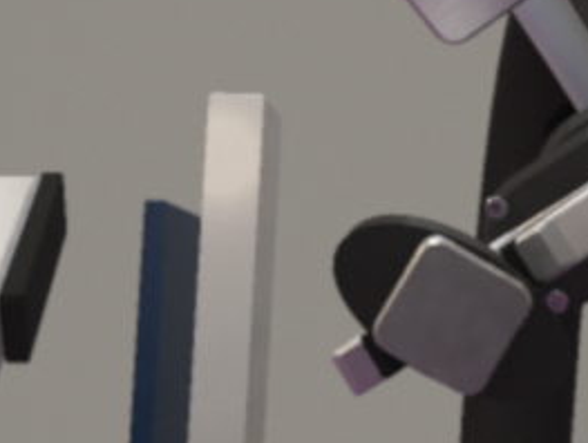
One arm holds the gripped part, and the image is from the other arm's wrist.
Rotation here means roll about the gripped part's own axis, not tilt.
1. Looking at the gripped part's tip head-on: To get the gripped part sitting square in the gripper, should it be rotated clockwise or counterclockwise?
Clockwise
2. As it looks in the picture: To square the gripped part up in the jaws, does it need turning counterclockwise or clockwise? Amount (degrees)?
25.3° clockwise
